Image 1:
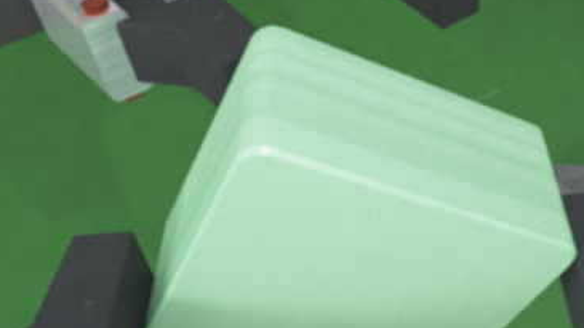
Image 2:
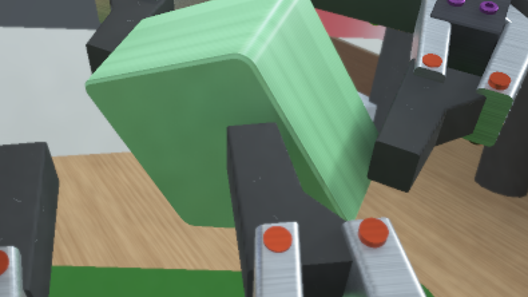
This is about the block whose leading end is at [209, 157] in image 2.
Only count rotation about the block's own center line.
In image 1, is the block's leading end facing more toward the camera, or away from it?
Away
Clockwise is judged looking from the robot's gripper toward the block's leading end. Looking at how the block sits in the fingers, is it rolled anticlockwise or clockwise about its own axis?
Clockwise
